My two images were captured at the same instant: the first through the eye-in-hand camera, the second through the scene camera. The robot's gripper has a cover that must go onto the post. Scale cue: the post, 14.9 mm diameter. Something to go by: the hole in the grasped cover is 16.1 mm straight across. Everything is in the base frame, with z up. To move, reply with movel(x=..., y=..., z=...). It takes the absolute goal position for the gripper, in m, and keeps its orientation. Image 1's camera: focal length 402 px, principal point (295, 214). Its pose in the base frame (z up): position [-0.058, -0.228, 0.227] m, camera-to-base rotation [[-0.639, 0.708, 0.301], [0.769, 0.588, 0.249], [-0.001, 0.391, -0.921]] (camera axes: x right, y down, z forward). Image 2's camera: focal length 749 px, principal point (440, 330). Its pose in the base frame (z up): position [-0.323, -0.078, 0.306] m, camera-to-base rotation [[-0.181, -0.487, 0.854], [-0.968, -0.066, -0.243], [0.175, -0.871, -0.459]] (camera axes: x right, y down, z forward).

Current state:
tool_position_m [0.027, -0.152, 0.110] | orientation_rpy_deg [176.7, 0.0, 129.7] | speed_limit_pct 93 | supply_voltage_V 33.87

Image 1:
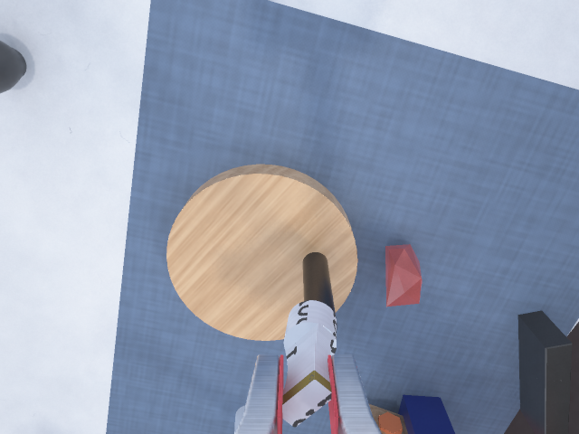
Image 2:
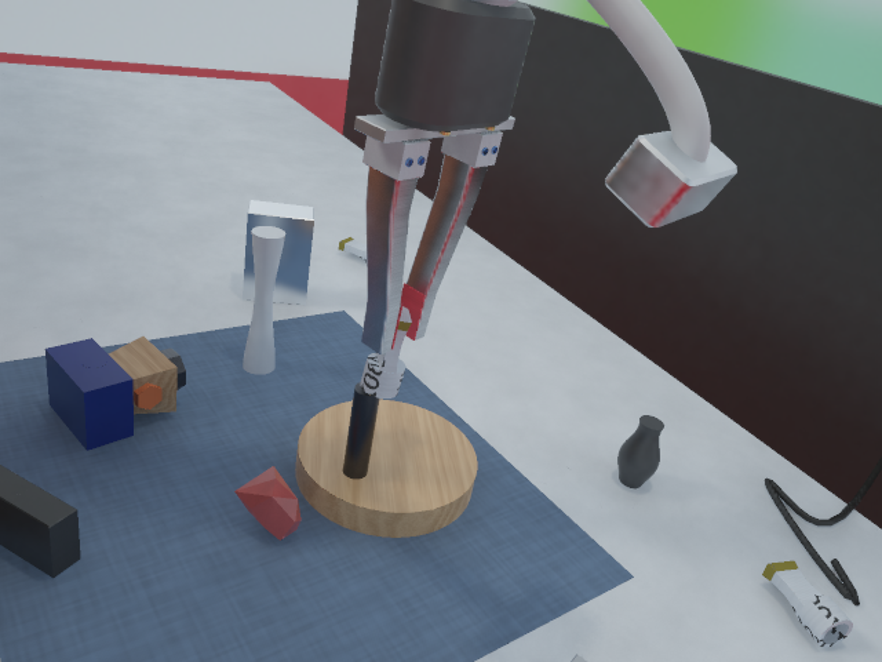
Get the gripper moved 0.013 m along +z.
movel(x=0.027, y=-0.152, z=0.123)
